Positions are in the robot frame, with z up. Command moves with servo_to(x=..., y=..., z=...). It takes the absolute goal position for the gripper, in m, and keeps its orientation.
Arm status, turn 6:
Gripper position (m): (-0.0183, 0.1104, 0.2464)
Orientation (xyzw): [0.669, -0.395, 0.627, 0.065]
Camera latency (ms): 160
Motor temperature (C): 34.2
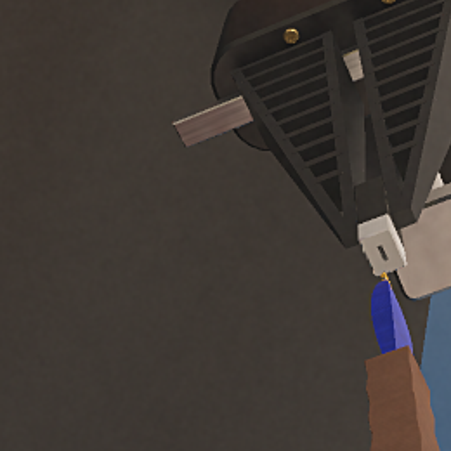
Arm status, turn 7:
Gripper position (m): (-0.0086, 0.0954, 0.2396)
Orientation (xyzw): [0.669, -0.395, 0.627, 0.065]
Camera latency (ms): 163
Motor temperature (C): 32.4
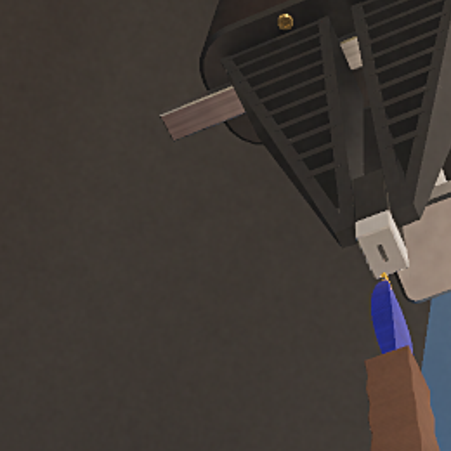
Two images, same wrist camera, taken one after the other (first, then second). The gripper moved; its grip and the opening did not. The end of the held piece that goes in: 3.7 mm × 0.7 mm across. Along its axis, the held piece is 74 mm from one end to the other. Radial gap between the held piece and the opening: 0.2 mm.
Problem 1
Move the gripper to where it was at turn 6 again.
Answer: servo_to(x=-0.0183, y=0.1104, z=0.2464)
